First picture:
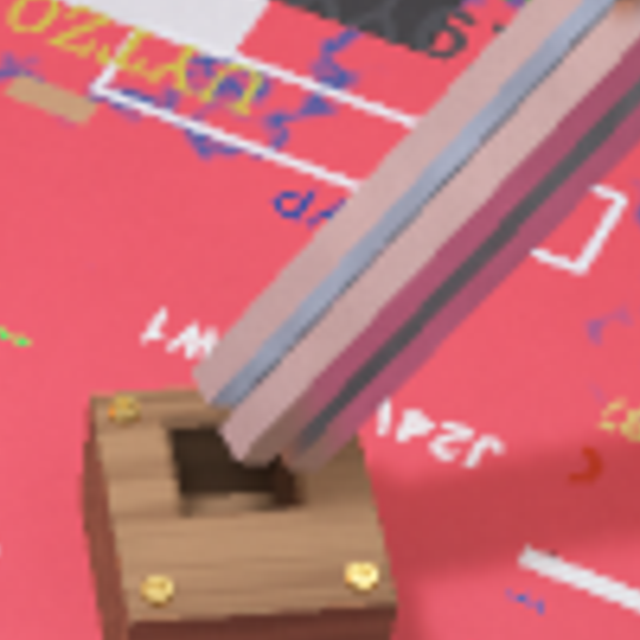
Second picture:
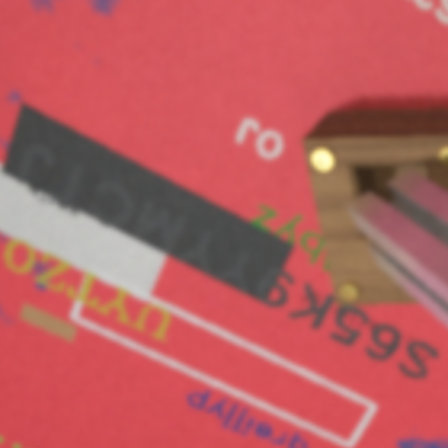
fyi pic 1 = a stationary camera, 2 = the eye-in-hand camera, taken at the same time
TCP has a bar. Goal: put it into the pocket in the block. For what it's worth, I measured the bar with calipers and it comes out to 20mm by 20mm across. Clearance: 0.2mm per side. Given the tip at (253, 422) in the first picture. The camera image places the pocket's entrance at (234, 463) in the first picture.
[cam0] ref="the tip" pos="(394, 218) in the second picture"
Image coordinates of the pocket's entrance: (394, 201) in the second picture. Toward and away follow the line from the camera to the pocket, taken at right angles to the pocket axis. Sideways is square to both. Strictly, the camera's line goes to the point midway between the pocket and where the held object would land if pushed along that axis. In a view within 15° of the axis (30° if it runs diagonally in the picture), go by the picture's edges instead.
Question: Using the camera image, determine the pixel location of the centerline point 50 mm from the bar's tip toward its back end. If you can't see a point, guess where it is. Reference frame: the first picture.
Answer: (443, 221)
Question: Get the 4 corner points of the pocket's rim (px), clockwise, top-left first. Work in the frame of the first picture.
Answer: (168, 423), (283, 415), (301, 503), (185, 511)
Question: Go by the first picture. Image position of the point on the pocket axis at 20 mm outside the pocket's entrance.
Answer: (246, 383)
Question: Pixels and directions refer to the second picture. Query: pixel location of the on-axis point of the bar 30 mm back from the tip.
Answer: (436, 249)
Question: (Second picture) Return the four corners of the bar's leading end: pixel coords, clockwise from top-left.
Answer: (345, 204), (410, 169), (439, 230), (378, 265)
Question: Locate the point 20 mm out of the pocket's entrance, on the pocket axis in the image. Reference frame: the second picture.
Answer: (378, 229)
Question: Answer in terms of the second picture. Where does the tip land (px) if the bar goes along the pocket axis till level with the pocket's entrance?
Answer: (402, 203)
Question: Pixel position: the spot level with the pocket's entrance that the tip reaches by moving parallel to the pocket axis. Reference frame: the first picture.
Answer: (247, 465)
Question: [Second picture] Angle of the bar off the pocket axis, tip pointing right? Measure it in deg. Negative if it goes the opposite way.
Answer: -25
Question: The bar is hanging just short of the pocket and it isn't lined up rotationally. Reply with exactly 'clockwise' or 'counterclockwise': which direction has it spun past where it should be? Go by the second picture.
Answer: counterclockwise
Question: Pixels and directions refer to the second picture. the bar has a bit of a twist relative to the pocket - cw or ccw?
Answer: ccw
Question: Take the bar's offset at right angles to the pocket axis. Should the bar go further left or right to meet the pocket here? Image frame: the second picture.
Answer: left
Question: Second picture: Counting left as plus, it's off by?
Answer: -2.1 mm
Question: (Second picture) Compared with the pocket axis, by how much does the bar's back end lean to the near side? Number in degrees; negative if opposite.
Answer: 22
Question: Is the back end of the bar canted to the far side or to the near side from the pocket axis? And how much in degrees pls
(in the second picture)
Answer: Near side, 22°
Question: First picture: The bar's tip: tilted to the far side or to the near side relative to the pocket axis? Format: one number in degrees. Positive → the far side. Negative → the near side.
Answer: -13
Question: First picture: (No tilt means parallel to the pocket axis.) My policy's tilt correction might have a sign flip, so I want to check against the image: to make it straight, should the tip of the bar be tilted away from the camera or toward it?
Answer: The tip should be tilted away from the camera.
